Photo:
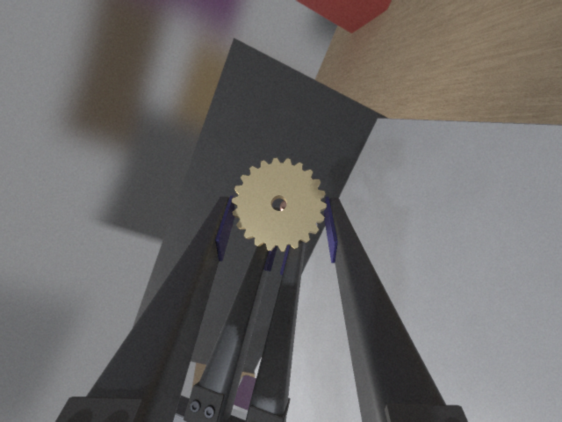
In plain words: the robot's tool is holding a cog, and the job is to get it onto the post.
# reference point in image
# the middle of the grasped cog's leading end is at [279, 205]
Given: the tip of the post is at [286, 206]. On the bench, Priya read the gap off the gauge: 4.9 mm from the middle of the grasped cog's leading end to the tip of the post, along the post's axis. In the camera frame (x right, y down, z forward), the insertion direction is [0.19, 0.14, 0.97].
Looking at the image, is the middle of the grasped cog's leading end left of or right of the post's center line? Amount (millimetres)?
Left, 3 mm
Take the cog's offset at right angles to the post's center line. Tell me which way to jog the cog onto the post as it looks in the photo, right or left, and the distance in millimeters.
Right, 3 millimeters
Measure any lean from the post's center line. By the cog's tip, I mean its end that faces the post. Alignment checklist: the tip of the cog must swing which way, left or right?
right
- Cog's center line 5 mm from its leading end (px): [279, 204]
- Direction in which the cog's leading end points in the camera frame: [0.01, 0.18, 0.98]
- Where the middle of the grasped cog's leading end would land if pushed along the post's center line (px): [281, 207]
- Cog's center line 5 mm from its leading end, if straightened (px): [277, 204]
